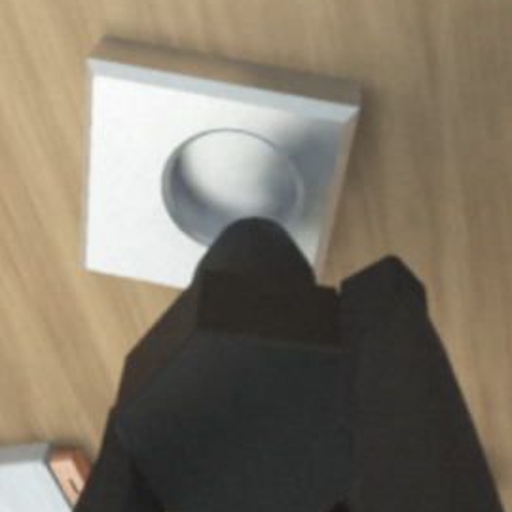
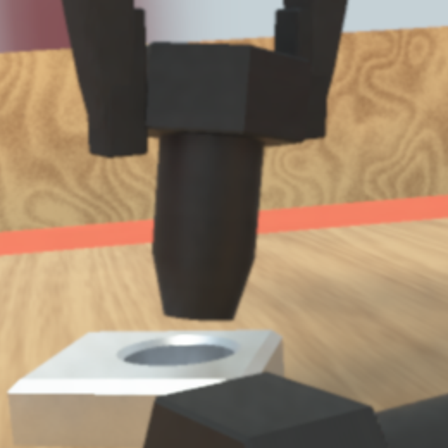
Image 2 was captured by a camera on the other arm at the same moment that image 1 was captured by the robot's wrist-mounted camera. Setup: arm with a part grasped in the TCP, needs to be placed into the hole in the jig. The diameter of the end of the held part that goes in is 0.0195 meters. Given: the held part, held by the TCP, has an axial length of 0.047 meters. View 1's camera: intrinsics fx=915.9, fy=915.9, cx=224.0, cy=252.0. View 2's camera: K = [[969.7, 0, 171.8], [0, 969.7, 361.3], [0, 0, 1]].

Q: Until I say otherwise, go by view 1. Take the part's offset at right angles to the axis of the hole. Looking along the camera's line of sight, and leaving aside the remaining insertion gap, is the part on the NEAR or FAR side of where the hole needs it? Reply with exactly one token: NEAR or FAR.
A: FAR
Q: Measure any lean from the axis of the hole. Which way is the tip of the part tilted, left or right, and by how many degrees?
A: Left, 6 degrees
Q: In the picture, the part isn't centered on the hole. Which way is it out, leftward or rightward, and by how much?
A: Rightward, 6 mm
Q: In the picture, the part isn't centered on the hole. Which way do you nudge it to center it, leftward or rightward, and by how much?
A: Leftward, 6 mm
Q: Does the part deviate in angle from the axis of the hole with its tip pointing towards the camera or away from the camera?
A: Away
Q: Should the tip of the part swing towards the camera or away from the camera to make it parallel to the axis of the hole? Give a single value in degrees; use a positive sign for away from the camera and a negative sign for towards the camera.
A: -8
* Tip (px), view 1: (254, 252)
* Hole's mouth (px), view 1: (231, 194)
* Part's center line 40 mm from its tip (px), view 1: (251, 403)
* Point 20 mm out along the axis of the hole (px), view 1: (210, 261)
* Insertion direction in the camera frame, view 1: [0.16, -0.56, 0.81]
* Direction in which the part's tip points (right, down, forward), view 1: [0.04, -0.48, 0.88]
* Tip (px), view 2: (198, 316)
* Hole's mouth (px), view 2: (178, 350)
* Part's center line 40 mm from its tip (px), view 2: (214, 99)
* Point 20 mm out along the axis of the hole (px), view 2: (171, 249)
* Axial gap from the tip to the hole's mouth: 8 mm
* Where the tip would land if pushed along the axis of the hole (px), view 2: (201, 356)
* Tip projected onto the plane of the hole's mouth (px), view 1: (260, 227)
